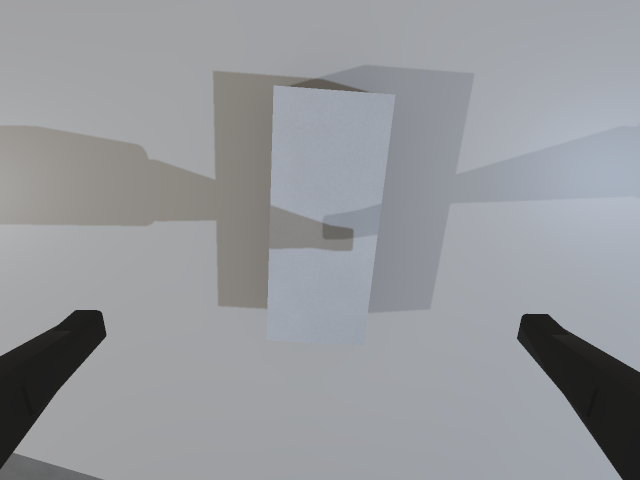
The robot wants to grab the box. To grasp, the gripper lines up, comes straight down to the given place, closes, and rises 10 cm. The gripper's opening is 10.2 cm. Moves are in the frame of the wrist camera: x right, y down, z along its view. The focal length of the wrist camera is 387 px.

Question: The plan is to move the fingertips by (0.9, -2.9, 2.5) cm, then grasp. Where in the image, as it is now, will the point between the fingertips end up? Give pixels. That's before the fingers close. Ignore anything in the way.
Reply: (343, 215)

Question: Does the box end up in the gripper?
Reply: No
